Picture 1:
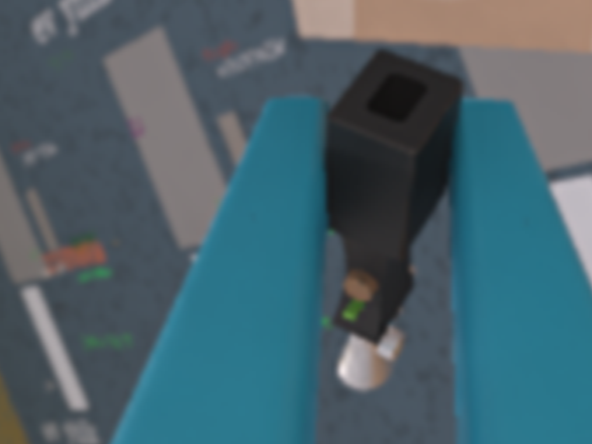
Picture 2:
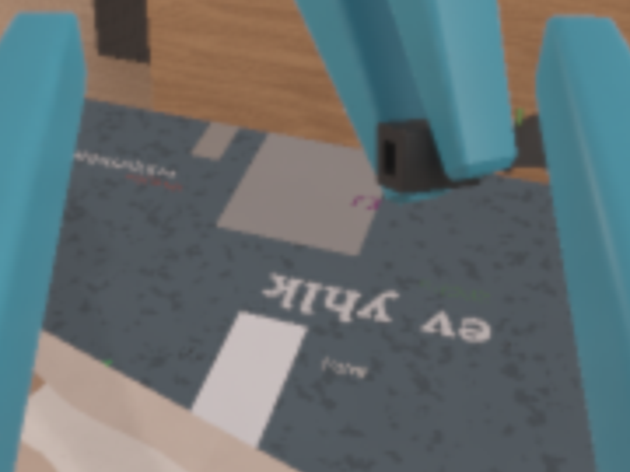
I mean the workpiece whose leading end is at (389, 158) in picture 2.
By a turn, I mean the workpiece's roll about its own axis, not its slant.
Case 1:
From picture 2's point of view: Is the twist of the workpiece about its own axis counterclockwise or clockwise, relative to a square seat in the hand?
clockwise
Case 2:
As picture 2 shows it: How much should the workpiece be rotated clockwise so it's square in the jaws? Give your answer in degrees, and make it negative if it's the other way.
-26
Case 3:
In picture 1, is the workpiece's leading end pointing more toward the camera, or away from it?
toward
